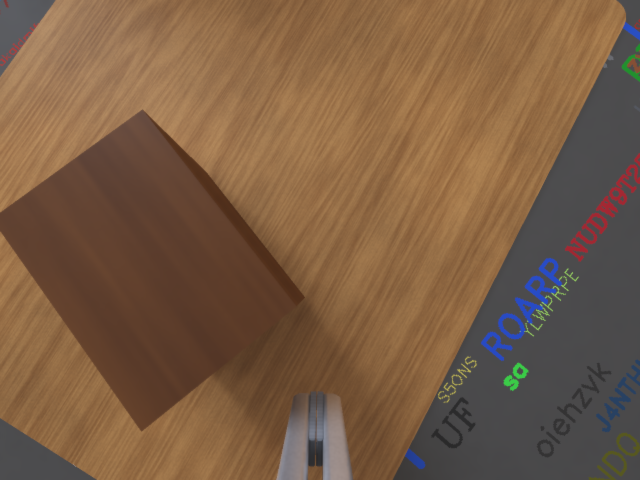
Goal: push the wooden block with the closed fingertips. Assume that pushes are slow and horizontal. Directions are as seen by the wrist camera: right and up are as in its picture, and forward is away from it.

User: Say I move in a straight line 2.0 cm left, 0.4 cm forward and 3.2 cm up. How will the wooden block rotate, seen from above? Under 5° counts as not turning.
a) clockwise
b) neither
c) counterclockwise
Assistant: c
